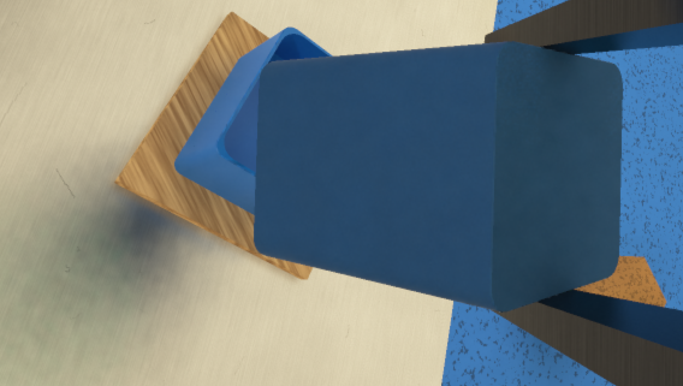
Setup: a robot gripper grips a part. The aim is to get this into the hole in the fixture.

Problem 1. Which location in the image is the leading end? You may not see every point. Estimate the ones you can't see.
(336, 157)
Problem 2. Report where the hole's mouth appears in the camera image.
(318, 126)
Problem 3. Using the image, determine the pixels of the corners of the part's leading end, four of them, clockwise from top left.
(259, 58), (403, 76), (398, 236), (252, 258)
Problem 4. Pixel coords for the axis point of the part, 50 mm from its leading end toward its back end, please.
(461, 165)
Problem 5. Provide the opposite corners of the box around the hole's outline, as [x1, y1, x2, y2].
[216, 26, 398, 226]
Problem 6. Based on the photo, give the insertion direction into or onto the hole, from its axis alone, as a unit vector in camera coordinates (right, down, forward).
[-0.68, 0.20, 0.70]
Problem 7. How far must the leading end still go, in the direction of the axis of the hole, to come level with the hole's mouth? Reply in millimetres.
47.5 mm
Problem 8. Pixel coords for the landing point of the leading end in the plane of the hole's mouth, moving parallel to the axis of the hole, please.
(267, 178)
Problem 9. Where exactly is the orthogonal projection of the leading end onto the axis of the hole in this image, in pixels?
(389, 98)
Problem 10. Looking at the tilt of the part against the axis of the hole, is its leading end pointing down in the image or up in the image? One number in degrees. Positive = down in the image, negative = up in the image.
-14
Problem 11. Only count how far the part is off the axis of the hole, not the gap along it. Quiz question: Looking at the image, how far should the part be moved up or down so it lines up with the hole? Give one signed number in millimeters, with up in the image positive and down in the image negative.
+11.9 mm
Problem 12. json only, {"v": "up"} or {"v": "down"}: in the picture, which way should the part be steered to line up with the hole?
{"v": "up"}
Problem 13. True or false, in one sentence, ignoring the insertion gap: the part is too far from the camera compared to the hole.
False, it is not too far from the camera.
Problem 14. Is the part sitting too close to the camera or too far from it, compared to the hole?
Too close
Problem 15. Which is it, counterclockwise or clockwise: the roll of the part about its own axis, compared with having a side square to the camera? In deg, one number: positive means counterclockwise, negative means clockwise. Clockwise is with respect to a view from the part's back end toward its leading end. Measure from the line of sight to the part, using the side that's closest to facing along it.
4
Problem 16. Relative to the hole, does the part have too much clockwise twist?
No.
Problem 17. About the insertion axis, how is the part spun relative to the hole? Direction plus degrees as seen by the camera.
CCW 33°
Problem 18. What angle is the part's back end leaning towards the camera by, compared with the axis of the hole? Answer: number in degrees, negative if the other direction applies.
-4
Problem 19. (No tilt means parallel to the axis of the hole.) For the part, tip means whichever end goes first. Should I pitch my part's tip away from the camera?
Yes.
